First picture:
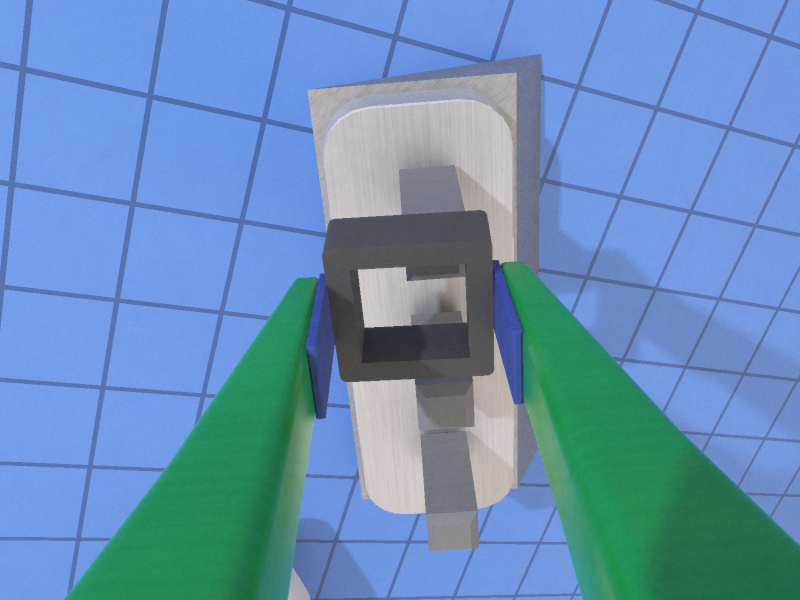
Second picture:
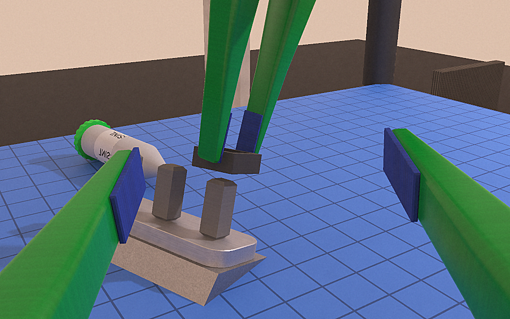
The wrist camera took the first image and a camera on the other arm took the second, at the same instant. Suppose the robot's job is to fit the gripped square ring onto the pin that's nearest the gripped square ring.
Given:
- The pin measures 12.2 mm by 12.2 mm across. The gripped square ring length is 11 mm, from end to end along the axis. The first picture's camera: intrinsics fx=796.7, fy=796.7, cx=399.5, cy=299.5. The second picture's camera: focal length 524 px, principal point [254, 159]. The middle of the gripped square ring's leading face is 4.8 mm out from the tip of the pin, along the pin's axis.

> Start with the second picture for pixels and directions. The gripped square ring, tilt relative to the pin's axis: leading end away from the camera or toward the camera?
Toward

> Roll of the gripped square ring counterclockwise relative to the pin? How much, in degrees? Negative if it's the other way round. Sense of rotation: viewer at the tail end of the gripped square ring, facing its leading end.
0

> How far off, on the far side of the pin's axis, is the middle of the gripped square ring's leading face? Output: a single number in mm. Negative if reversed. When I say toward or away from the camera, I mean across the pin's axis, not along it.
+6

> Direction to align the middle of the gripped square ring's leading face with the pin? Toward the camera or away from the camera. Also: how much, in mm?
Toward, 6 mm

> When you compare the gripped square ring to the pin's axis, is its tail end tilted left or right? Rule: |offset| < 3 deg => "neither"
neither
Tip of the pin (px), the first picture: [436, 255]
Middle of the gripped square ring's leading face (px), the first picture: [412, 281]
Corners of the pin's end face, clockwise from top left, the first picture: [413, 237], [457, 234], [459, 273], [416, 276]
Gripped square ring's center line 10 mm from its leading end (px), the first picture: [412, 311]
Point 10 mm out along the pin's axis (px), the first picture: [440, 280]
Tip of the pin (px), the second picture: [222, 179]
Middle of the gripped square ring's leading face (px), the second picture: [225, 169]
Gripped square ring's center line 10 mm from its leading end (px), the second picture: [228, 152]
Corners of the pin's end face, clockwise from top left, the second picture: [212, 178], [221, 177], [232, 180], [224, 181]
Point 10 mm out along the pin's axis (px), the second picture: [225, 162]
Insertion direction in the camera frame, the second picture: [-0.16, 0.98, 0.14]
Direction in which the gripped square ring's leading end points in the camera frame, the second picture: [-0.14, 0.99, 0.07]
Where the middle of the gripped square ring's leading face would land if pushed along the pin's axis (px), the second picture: [224, 178]
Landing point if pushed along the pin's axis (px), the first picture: [411, 269]

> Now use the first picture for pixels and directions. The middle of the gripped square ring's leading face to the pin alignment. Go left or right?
Right

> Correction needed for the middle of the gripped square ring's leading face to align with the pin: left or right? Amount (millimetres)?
Right, 5 mm
